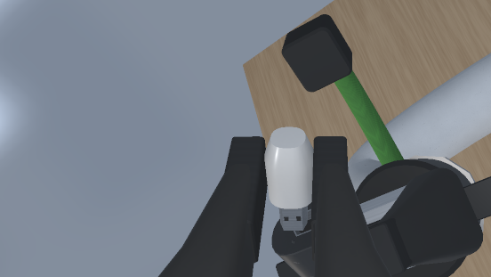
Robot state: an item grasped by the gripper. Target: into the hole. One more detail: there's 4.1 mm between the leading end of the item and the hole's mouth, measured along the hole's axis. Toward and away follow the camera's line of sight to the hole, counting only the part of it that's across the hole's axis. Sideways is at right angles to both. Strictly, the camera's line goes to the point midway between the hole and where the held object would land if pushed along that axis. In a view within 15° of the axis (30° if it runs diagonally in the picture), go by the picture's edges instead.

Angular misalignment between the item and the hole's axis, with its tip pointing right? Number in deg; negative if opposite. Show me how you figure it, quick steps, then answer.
Tip at (294, 221)
30 mm back along its center line: (288, 147)
If it were straight, that would be at (233, 157)
The difference has a component of 46.5 px right
At about 3.86 px/mm, that's 46.5 / 3.86 = 12.0 mm
Its rear end leans asin(12.0 / 30) = 24° that way, so its tip points left
Answer: -24
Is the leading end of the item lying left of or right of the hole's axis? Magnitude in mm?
Left, 2.3 mm
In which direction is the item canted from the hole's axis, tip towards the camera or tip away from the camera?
Away
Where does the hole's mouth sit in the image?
(305, 221)
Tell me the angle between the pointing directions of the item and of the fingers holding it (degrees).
90 degrees
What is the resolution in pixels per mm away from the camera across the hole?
2.2
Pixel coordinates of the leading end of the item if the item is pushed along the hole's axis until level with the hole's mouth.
(301, 228)
